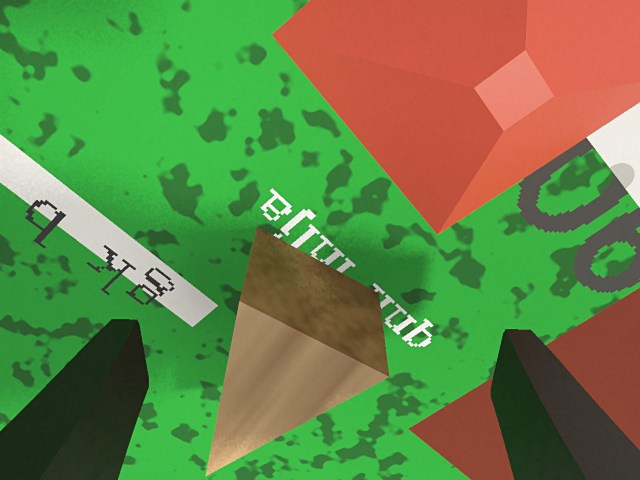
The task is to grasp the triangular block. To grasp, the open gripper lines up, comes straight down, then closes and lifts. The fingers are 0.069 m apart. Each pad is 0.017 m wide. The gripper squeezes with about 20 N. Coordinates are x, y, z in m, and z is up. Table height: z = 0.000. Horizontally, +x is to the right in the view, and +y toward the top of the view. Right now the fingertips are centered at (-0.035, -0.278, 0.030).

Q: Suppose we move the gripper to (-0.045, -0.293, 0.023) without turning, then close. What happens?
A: It's held firmly, and lifts cleanly.
